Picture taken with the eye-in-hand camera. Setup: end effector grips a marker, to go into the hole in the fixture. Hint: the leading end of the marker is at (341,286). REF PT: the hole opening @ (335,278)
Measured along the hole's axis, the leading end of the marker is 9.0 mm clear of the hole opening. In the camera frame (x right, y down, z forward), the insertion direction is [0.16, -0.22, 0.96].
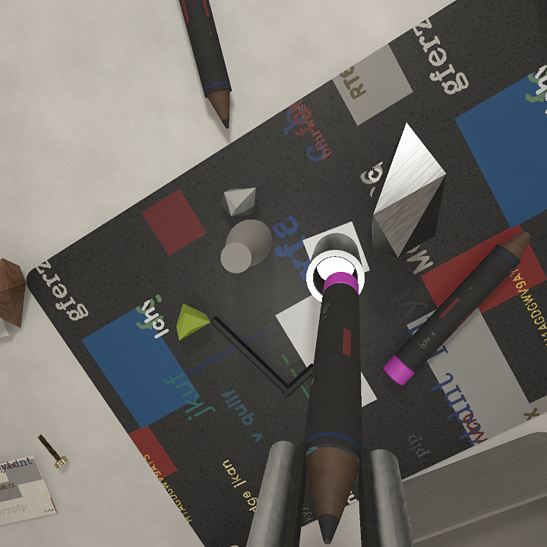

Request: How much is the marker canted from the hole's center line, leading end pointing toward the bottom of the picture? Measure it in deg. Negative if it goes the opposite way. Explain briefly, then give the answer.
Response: Leading end at (341,286)
50 mm back along its center line: (338,339)
If it were straight, that would be at (341,315)
The difference has a component of 25.0 px toward the bottom of the picture
At about 2.22 px/mm, that's 25.0 / 2.22 = 11.3 mm
Its tail end leans asin(11.3 / 50) = 13° that way, so its leading end points toward the top of the picture
Answer: -13
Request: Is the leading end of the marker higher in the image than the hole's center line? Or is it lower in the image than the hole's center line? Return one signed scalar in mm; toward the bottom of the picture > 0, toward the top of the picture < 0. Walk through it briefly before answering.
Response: Leading end at (341,286), hole at (335,278)
Gap along the axis ≈ 9.0 mm
Pushed straight in, it lands at (341,282)
Its miss has a component of 3.8 px toward the bottom of the picture
Scale that way ≈ 1.75 px/mm
Offset = 3.8 / 1.75 = 2.2 mm
Answer: 2.2
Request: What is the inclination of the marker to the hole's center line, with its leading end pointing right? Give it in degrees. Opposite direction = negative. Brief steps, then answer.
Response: Leading end at (341,286)
50 mm back along its center line: (338,339)
If it were straight, that would be at (341,315)
The difference has a component of 2.5 px left
At about 2.37 px/mm, that's 2.5 / 2.37 = 1.1 mm
Its tail end leans asin(1.1 / 50) = 1° that way, so its leading end points right
Answer: 1
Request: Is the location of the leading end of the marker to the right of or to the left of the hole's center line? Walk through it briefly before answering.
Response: Leading end at (341,286), hole at (335,278)
Gap along the axis ≈ 9.0 mm
Pushed straight in, it lands at (341,282)
Its miss has a component of 6.1 px right
Scale that way ≈ 1.83 px/mm
Offset = 6.1 / 1.83 = 3.3 mm
Answer: right
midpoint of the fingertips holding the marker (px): (332,465)
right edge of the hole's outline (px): (357,279)
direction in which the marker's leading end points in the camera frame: [0.18, -0.43, 0.89]
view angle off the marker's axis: 28°
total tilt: 13°
